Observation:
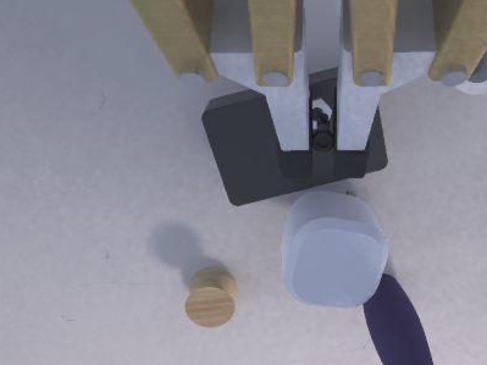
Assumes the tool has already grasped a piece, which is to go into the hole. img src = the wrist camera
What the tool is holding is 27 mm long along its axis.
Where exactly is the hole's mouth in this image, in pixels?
[316, 114]
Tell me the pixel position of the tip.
[323, 118]
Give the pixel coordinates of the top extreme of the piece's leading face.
[323, 112]
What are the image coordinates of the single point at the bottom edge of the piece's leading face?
[323, 124]
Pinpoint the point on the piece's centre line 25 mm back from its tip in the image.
[323, 140]
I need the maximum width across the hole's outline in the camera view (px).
14 px
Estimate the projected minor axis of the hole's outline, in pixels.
14 px
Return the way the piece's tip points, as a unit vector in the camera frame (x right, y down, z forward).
[0.00, -0.44, 0.90]
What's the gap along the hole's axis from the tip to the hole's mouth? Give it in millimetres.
Can't tell exactly from nearly end-on: about 11 to 30 mm. A side view would help.
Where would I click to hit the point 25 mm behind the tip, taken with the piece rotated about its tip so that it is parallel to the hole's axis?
[332, 139]
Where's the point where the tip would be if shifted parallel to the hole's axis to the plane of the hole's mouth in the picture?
[316, 105]
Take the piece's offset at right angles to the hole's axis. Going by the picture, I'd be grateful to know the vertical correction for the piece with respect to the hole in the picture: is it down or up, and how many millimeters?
Down, 3.3 mm
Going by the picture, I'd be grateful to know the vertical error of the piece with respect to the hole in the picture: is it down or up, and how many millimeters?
Up, 3.3 mm
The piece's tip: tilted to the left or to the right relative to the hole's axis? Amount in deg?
right, 6°
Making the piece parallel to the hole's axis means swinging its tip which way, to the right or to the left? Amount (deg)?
left, 6°
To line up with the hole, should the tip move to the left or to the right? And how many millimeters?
0.0 mm
